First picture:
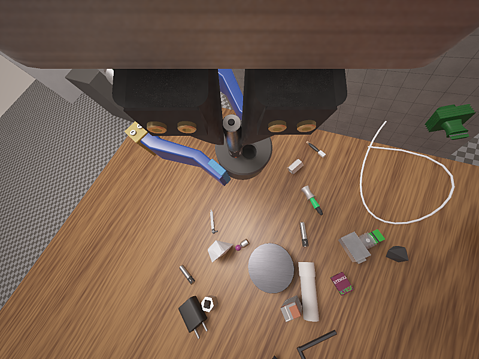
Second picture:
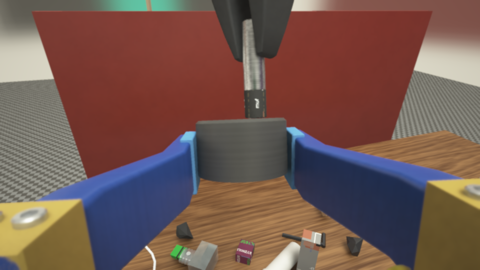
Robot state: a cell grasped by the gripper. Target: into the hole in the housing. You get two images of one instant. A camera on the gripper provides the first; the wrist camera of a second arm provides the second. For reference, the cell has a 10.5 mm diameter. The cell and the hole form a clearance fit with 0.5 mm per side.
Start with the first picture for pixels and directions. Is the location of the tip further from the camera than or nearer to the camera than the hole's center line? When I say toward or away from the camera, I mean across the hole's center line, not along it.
nearer

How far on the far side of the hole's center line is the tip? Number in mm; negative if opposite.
-2.0

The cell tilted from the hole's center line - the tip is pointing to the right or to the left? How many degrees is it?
right, 4°

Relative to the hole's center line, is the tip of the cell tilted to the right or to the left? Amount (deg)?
right, 4°

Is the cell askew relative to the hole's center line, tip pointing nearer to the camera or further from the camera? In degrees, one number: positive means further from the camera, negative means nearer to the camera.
-3

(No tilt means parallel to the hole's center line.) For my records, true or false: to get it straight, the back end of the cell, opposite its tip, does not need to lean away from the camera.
True

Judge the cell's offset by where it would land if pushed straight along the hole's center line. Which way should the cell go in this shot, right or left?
It should go right.

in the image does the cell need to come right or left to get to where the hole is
right
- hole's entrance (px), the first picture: x=249, y=151
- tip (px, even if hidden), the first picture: x=235, y=151
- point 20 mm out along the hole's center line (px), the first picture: x=251, y=142
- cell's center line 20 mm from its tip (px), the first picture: x=234, y=140
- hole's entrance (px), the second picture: x=240, y=119
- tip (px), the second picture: x=255, y=117
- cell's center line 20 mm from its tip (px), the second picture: x=254, y=75
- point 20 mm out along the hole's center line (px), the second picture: x=238, y=80
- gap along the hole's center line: 0.6 mm
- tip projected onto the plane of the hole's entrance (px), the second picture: x=255, y=118
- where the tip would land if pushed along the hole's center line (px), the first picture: x=235, y=151
